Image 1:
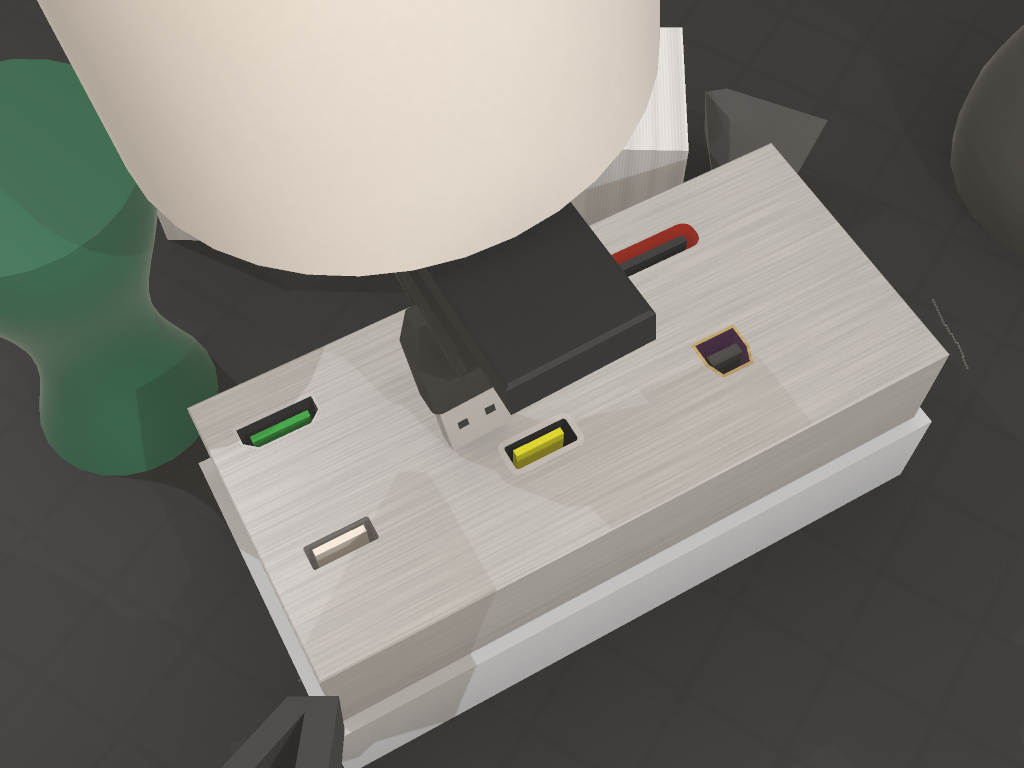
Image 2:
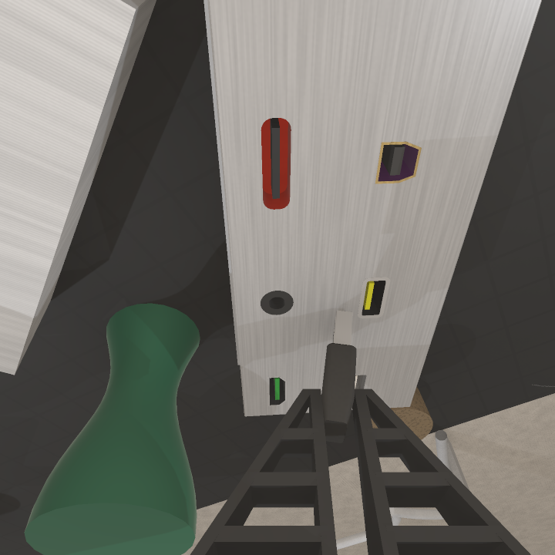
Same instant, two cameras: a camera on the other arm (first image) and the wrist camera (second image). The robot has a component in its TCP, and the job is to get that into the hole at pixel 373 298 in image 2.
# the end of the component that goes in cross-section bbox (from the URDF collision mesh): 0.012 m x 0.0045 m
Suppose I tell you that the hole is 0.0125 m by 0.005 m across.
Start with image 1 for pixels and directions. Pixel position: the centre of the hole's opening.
(541, 443)
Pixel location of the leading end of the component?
(477, 427)
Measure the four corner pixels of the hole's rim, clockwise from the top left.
(503, 447), (564, 417), (578, 439), (516, 470)
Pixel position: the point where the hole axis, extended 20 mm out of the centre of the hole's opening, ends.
(542, 387)
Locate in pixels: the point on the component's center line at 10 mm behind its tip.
(465, 392)
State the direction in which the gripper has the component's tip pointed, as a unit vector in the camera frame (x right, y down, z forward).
[0.18, 0.63, 0.76]
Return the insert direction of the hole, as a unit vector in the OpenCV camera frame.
[0.00, 0.50, 0.87]
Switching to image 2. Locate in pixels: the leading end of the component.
(342, 324)
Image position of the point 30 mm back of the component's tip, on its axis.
(334, 423)
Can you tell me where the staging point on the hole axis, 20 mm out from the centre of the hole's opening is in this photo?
(393, 355)
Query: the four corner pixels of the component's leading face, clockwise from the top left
(336, 309), (353, 311), (348, 339), (332, 337)
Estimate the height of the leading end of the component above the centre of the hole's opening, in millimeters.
1.0 mm
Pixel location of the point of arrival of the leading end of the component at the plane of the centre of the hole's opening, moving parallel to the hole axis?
(342, 322)
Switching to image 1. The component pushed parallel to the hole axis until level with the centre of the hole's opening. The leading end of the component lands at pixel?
(477, 430)
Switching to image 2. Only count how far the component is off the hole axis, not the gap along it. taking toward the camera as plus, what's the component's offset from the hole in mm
-5.7 mm
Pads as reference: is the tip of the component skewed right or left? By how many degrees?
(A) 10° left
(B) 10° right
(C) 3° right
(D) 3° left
B
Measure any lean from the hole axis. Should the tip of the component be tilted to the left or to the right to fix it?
The tip should be tilted to the left.
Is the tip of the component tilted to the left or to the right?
The tip is tilted to the right.
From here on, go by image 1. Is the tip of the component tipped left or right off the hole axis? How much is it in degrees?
right, 10°
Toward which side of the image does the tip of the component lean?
Right
